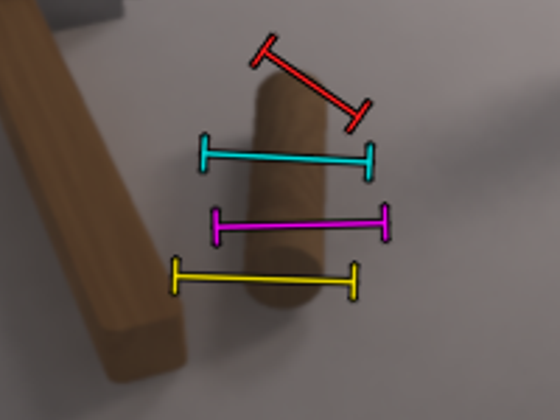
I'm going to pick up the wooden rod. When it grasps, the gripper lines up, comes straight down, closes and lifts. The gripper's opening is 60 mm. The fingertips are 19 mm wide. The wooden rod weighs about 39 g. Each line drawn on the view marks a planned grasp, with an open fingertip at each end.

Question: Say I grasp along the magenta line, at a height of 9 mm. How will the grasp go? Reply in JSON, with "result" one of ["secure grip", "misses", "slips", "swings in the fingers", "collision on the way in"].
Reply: {"result": "secure grip"}
